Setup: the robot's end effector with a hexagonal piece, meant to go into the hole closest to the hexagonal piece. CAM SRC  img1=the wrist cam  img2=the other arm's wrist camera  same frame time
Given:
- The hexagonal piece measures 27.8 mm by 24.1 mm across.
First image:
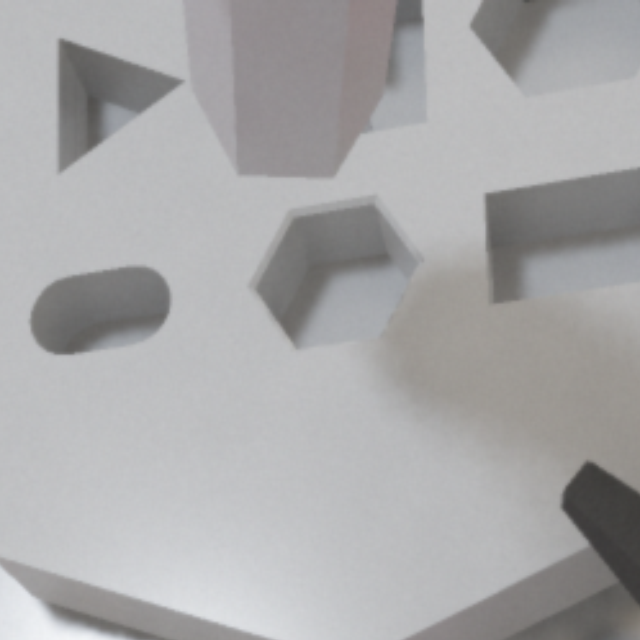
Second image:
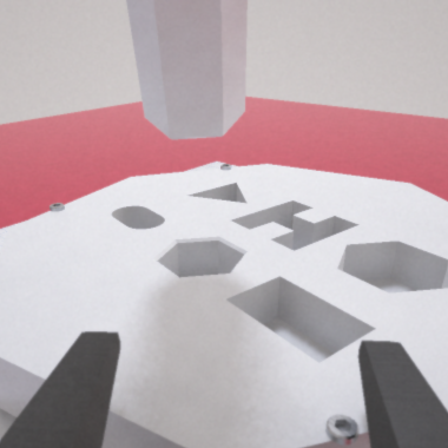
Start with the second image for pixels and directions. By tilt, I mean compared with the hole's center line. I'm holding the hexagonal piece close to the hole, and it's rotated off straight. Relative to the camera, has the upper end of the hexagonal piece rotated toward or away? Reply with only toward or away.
toward
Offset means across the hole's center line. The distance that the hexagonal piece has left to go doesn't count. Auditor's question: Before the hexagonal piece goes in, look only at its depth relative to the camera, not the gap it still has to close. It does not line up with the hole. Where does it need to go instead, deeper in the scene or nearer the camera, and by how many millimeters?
Deeper in the scene, 2.0 mm
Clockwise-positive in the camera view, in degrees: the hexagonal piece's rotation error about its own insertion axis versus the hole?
3.6°
